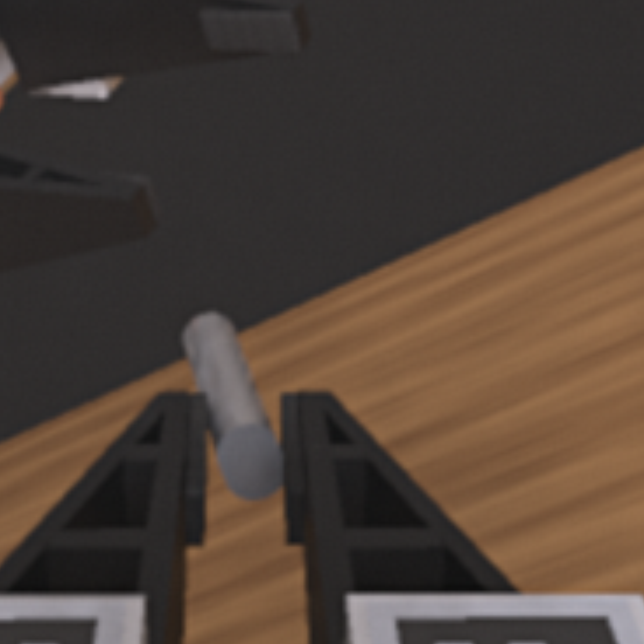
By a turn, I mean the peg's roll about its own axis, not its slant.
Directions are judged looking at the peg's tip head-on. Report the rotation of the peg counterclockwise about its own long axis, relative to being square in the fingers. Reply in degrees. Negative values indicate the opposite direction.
-18
